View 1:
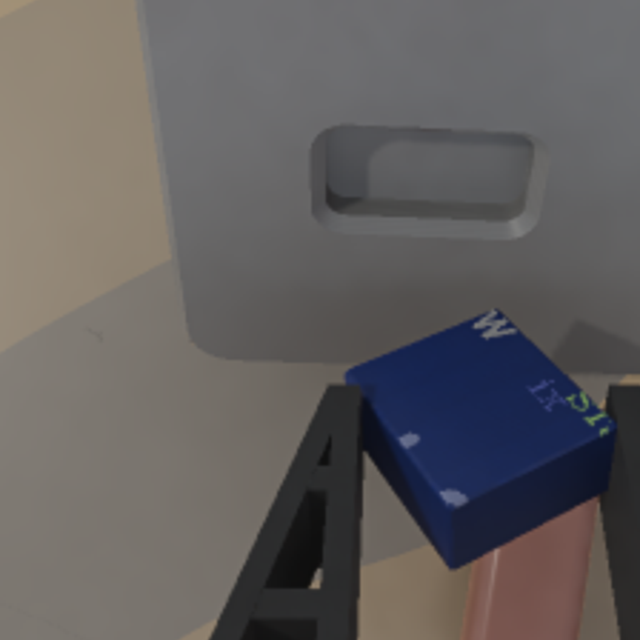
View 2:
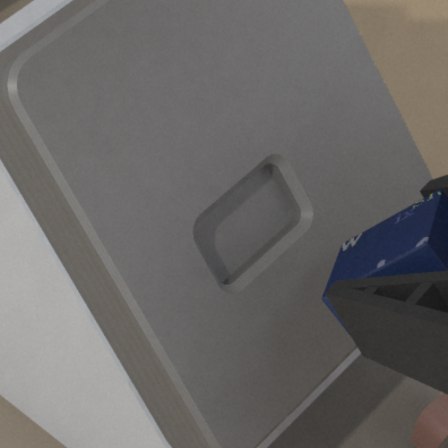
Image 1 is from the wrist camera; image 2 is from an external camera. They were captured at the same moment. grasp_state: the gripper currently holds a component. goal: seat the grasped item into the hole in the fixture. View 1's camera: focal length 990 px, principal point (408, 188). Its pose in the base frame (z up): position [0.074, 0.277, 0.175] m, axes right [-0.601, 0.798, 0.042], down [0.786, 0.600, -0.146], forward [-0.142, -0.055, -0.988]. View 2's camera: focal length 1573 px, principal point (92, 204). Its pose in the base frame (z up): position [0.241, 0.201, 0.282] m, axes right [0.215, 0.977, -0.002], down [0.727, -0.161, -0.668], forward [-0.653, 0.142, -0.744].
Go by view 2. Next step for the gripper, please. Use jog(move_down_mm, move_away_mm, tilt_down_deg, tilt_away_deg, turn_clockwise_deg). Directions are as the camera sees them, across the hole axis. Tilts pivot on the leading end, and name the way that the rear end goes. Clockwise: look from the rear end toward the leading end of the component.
jog(-13.3, -8.9, 24, -20, 3)
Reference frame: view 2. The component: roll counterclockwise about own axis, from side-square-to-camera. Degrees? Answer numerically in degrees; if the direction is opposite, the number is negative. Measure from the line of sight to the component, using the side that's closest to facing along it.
+21
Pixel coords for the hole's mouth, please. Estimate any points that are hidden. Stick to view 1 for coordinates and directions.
(428, 185)
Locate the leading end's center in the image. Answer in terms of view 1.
(424, 368)
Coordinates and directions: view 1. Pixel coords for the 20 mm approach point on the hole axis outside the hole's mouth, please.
(431, 309)
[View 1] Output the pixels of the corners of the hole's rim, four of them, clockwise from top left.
(324, 135), (539, 144), (523, 231), (324, 223)
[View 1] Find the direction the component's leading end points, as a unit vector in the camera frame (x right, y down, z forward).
[-0.49, -0.45, 0.75]
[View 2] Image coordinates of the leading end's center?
(346, 290)
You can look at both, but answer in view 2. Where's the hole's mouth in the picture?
(254, 222)
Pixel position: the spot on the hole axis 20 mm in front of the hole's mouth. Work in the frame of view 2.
(326, 217)
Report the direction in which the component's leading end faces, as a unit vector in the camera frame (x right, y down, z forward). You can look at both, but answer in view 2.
[-0.72, 0.46, 0.52]
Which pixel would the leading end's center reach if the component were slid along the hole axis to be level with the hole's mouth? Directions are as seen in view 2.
(294, 291)
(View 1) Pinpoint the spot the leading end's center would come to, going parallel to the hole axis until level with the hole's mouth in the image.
(423, 278)
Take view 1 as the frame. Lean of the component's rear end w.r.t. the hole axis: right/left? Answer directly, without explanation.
Right
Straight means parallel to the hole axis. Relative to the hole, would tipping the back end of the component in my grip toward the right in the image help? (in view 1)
No
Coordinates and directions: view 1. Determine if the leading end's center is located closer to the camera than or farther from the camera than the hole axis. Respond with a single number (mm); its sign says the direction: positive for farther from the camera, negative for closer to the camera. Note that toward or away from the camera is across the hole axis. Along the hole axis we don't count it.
+16.0
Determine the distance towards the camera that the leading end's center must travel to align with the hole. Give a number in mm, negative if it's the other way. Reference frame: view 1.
+16.0
